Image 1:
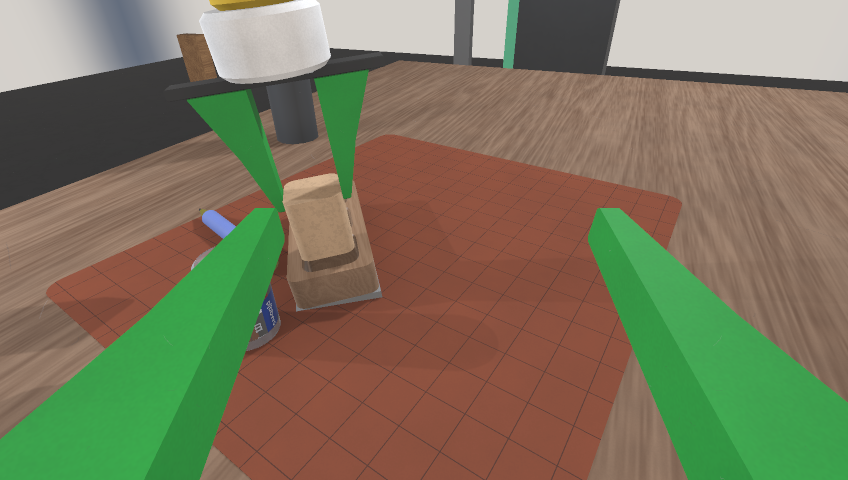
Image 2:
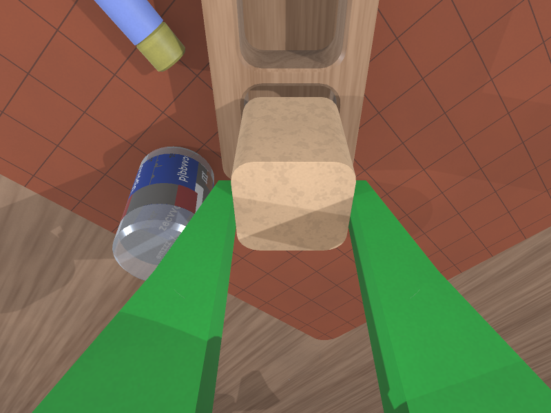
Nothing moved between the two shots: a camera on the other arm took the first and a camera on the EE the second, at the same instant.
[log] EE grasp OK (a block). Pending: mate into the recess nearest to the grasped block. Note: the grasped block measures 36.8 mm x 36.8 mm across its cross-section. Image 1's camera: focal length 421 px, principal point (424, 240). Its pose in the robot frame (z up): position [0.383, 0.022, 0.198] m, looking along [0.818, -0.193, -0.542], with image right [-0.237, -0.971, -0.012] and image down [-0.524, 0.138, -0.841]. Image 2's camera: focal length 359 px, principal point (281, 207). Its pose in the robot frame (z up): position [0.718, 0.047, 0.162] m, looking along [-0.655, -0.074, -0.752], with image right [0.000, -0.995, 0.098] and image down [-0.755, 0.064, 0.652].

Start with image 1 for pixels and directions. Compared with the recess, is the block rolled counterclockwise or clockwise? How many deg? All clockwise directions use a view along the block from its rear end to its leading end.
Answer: 0°
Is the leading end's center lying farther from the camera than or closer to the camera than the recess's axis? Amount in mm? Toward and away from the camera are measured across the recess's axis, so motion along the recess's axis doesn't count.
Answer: Closer, 0.2 mm
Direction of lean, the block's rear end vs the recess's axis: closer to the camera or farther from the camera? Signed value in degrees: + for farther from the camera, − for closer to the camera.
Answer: 0
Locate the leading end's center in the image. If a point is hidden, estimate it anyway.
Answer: (327, 242)
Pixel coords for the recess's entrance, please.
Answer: (329, 251)
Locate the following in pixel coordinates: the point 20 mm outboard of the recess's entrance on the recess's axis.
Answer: (323, 228)
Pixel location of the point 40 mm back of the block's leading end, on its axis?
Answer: (313, 192)
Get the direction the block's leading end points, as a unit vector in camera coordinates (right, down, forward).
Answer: [0.11, 0.82, 0.56]
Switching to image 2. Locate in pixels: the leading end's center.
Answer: (290, 140)
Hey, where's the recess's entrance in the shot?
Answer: (289, 130)
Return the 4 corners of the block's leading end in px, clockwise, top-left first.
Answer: (241, 96), (340, 96), (331, 177), (247, 177)
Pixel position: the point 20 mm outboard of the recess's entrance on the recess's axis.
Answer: (290, 156)
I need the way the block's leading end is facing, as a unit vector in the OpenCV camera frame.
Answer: [0.00, -0.66, 0.76]
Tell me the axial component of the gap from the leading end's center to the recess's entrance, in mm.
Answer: 7.9 mm
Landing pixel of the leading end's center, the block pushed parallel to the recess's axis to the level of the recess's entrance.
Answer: (289, 130)
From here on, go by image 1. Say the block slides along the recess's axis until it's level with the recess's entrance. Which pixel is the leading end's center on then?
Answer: (329, 251)
